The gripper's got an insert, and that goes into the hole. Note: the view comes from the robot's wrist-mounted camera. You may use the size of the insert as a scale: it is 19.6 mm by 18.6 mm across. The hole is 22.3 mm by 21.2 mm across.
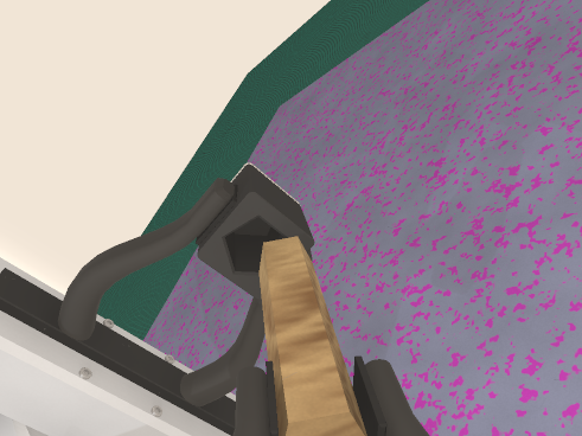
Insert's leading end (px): (284, 260)
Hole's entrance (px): (256, 249)
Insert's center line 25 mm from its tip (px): (292, 297)
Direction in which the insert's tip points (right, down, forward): [-0.08, -0.49, 0.87]
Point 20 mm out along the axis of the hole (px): (259, 275)
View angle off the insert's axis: 28 degrees
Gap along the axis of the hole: 0.8 mm
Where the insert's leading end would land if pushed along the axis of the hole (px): (284, 259)
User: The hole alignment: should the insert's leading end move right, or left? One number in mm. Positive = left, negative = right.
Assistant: 9.1
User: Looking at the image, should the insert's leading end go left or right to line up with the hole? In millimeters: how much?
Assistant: 9.1 mm left
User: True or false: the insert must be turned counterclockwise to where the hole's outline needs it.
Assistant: True
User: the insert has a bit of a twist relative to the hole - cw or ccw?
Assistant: cw
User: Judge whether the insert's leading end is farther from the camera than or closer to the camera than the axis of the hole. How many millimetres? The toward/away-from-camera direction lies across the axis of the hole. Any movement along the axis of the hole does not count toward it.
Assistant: 5.6 mm farther
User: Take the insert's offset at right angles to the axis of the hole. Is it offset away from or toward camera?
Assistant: Away
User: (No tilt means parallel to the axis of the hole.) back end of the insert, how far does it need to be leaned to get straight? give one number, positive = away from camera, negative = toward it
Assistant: -2°
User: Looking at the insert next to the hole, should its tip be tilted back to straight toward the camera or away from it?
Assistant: Its tip should be tilted back away from the camera.
